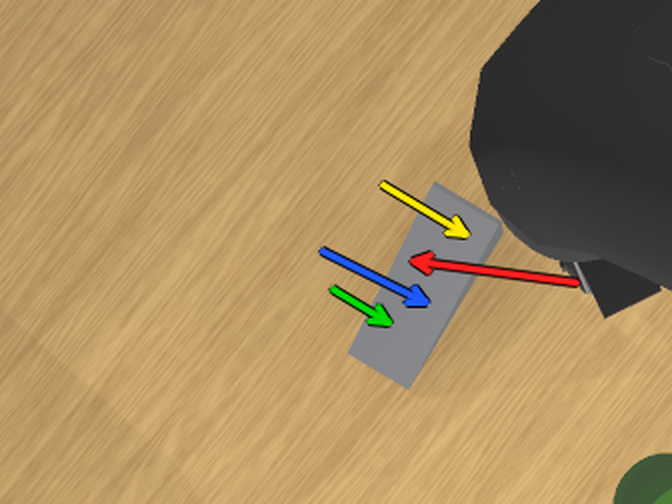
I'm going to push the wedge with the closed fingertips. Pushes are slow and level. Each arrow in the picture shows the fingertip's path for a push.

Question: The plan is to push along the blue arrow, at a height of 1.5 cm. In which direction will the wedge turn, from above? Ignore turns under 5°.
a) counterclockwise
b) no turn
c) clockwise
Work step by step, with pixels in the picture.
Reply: The push goes from [322, 251] to [425, 302].
In the picture, it goes mostly right.
The center of mass is at [437, 266].
The push's line passes below the center of mass.
Pushing right, below the center of mass, turns it counterclockwise.
Answer: a
